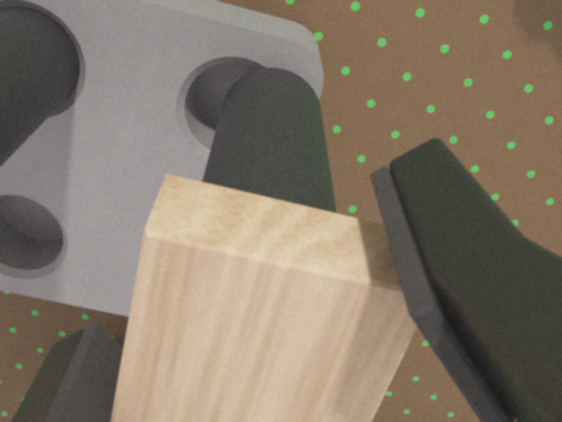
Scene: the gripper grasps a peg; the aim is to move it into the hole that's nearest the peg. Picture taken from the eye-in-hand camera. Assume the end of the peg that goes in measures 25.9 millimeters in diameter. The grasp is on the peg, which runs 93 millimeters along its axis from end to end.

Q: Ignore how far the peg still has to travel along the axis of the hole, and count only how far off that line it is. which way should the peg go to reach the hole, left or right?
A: left
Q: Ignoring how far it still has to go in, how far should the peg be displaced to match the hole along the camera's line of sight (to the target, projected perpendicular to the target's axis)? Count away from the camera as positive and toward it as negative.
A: +1.8 mm
